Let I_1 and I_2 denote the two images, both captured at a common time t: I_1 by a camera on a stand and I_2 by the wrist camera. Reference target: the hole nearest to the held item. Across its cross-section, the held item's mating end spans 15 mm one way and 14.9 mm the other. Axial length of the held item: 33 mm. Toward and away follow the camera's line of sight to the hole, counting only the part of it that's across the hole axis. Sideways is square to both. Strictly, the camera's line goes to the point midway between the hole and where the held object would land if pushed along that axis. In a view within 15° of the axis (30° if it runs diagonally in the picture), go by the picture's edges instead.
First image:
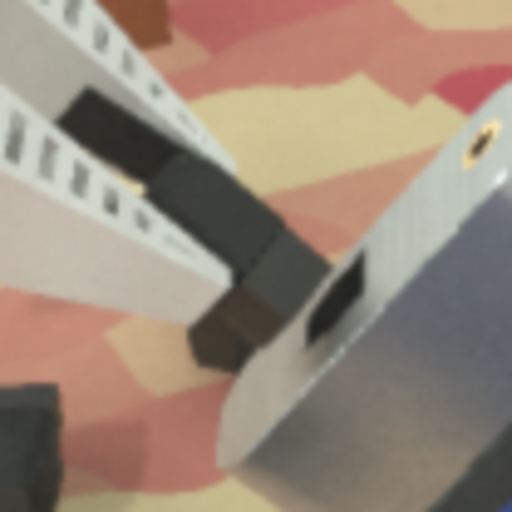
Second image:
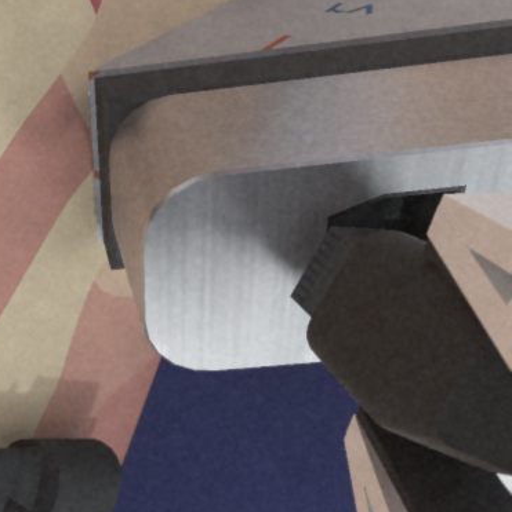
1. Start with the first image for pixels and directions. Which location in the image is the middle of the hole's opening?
(335,301)

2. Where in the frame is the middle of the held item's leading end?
(295,313)

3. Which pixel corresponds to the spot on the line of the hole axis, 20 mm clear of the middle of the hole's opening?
(244,236)

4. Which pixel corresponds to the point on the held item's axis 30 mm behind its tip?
(161,200)

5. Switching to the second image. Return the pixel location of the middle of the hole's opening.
(388,248)

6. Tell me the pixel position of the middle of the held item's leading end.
(360,282)

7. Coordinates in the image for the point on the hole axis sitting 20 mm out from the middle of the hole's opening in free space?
(473,338)

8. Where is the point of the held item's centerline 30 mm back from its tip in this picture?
(504,390)

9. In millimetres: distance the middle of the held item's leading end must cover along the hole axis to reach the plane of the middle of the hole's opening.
4.6 mm

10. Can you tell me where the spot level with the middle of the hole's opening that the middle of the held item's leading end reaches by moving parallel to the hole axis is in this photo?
(346,264)

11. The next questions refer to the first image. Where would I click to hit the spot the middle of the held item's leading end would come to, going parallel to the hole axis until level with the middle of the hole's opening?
(316,328)

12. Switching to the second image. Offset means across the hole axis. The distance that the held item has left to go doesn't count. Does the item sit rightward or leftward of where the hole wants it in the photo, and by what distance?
Leftward, 5.4 mm

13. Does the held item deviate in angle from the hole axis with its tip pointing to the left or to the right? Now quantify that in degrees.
left, 8°

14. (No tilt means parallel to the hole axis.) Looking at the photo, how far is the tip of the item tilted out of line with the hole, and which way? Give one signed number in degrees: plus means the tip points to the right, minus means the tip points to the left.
-8°

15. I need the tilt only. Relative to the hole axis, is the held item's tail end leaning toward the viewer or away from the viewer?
toward

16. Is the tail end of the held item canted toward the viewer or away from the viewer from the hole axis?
toward

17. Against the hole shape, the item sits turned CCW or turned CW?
CW

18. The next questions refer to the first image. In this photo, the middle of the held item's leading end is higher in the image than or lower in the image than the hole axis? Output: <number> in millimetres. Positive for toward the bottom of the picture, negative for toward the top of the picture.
5.6
